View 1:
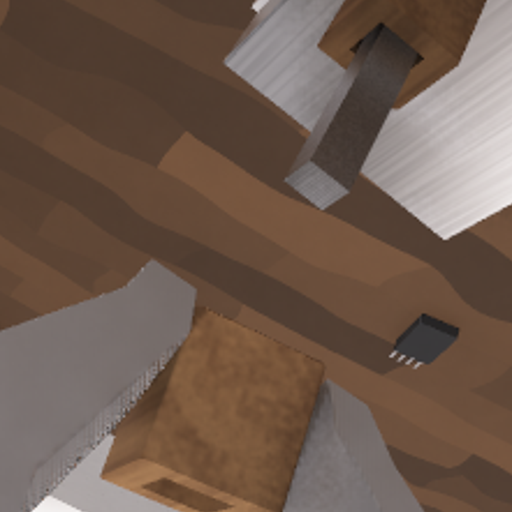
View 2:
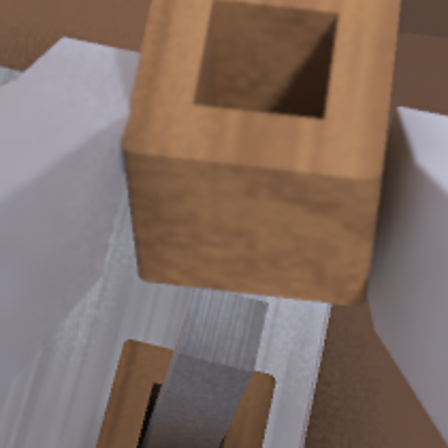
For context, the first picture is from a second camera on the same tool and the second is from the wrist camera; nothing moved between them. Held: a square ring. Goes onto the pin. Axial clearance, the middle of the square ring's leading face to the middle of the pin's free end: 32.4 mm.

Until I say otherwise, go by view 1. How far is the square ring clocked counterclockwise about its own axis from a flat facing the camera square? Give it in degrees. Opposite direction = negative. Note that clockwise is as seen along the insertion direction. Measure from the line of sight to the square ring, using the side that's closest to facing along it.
-17

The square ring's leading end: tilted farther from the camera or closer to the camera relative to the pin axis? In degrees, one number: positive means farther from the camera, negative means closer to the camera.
-4

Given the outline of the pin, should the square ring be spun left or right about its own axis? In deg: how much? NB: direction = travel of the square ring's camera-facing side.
right, 4°

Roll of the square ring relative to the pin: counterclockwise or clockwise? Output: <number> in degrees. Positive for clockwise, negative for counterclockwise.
-4

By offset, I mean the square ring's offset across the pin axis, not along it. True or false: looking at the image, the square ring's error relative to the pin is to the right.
True

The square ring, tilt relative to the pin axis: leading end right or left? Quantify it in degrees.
left, 9°
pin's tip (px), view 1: (316, 186)
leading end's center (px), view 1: (235, 352)
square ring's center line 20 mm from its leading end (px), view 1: (190, 485)
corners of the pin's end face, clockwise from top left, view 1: (283, 180), (309, 160), (349, 191), (322, 210)
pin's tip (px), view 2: (224, 327)
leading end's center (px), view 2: (265, 195)
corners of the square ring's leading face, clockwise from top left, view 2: (174, 91), (386, 115), (365, 309), (136, 282)
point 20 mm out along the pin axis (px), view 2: (255, 249)
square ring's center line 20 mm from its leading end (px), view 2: (267, 69)
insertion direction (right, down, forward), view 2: [-0.20, 0.52, 0.83]
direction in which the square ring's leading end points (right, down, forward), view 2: [-0.04, 0.57, 0.82]
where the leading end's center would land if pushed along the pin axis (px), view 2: (213, 331)
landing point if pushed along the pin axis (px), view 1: (323, 188)
